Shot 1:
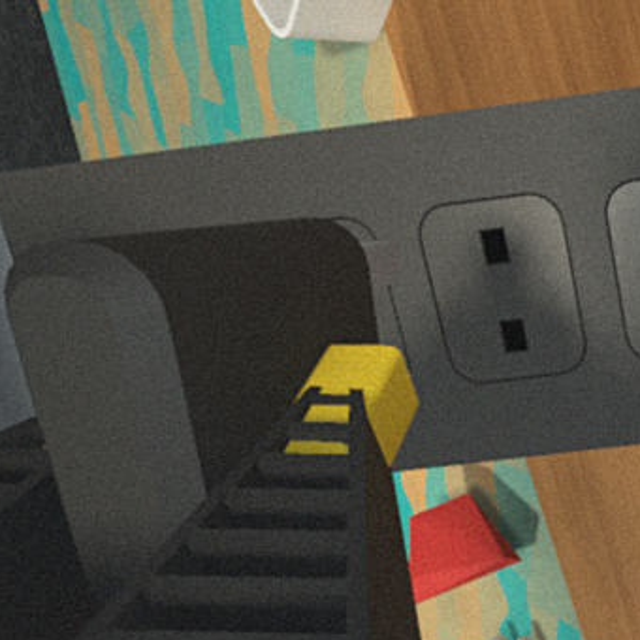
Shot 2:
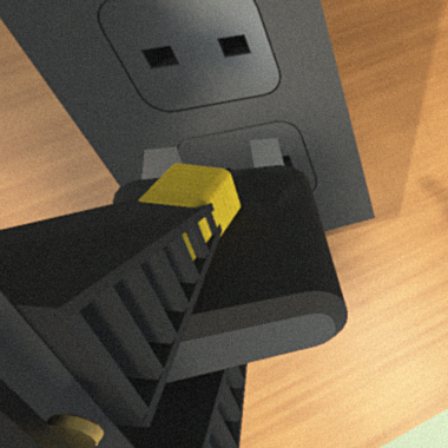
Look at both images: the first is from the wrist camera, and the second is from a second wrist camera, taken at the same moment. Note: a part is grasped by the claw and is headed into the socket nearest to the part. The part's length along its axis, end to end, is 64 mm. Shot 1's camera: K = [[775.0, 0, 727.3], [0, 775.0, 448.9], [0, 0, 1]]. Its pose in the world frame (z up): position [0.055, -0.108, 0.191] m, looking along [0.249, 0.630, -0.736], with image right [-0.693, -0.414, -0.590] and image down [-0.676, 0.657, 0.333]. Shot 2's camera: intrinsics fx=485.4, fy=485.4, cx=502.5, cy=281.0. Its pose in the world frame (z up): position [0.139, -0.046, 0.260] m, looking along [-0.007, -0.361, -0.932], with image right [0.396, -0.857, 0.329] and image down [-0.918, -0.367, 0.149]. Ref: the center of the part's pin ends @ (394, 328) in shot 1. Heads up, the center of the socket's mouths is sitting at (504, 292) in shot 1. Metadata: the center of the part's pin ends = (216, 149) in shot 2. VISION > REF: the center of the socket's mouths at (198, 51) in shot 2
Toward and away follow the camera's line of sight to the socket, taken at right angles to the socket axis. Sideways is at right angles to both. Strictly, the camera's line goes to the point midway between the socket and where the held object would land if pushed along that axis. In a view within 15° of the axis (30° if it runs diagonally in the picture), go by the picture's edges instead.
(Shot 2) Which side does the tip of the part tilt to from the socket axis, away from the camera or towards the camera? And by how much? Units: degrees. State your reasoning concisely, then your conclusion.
If it were straight, the part would be seen about 29° from end-on
It's seen about 29° from end-on
Its rear end leans 29 - 29 = 0°
Final answer: 0°

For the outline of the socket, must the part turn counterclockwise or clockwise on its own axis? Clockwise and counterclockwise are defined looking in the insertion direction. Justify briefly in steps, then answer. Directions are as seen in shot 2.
Across its tip, its midline runs from (148, 156) to (278, 144)
Matched to the socket, that would run from (151, 163) to (276, 137)
So it's rolled about 8° clockwise
Final answer: counterclockwise

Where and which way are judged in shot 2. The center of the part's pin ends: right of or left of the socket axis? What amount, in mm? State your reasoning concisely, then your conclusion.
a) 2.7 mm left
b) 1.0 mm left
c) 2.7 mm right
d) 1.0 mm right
Tip at (216, 149), socket at (198, 51)
Gap along the axis ≈ 63.9 mm
Pushed straight in, it lands at (207, 50)
Its miss has a component of 9.8 px right
Scale that way ≈ 3.66 px/mm
Offset = 9.8 / 3.66 = 2.7 mm
Final answer: c

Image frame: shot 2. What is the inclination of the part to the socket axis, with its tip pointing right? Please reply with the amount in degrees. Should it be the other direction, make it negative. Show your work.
Tip at (216, 149)
50 mm back along its center line: (228, 290)
If it were straight, that would be at (228, 290)
The difference has a component of 0.0 px left
At about 6.35 px/mm, that's 0.0 / 6.35 = 0.0 mm
Its rear end leans asin(0.0 / 50) = 0° that way
Final answer: 0

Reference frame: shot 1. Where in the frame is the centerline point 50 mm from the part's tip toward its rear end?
(200, 414)

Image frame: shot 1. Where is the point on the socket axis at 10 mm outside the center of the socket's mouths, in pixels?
(492, 298)

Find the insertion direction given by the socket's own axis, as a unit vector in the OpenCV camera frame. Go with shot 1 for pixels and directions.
[0.01, -0.33, 0.94]

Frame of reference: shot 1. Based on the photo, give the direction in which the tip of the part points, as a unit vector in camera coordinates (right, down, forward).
[0.01, -0.33, 0.94]

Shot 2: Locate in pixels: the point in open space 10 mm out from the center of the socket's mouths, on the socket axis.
(198, 64)

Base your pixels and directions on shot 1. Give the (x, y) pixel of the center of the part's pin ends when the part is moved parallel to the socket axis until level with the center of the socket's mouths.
(501, 280)
